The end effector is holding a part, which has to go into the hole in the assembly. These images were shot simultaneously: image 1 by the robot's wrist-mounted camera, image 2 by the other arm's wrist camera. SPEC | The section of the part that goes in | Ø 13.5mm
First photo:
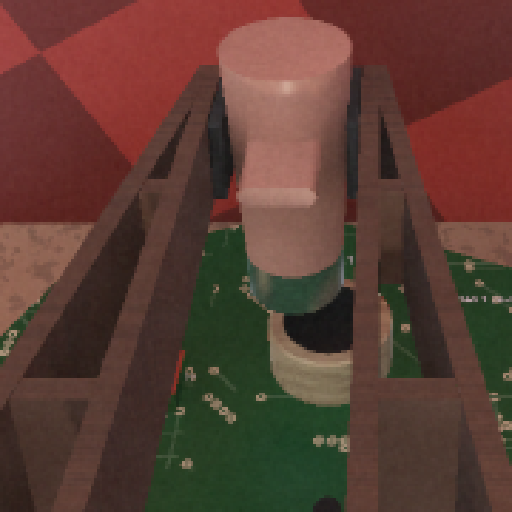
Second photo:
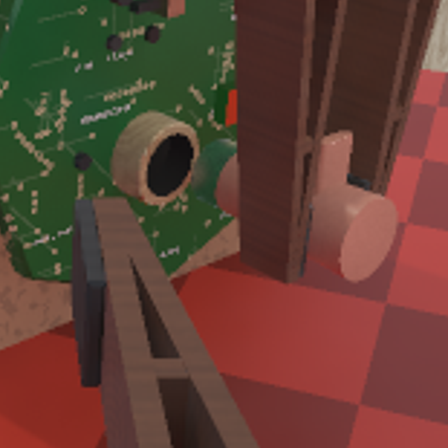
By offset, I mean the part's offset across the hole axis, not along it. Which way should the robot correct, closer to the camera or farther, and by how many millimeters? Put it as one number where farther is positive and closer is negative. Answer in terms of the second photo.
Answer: -3.5 mm
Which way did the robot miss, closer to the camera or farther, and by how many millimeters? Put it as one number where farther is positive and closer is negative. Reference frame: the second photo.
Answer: +3.5 mm
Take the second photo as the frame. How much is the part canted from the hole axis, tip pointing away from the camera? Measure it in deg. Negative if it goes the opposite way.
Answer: 0
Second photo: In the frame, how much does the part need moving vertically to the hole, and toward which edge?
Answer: 2.9 mm, toward the bottom edge
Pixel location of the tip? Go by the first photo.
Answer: (297, 282)
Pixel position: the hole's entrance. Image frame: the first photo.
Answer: (330, 317)
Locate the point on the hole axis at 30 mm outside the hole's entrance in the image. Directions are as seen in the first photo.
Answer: (324, 148)
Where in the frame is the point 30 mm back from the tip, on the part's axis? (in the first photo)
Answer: (287, 103)
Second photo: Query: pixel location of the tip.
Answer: (212, 169)
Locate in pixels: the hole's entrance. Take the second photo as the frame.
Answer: (170, 165)
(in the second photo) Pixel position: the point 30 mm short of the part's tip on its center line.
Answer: (332, 223)
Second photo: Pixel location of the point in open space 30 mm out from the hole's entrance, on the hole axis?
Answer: (285, 218)
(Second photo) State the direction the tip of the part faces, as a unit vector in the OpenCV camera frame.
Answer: [-0.62, -0.33, 0.71]
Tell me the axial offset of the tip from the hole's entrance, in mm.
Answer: 7.5 mm
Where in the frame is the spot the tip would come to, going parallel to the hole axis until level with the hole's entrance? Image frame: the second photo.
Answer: (185, 156)
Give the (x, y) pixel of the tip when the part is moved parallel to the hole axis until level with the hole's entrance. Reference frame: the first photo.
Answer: (299, 321)
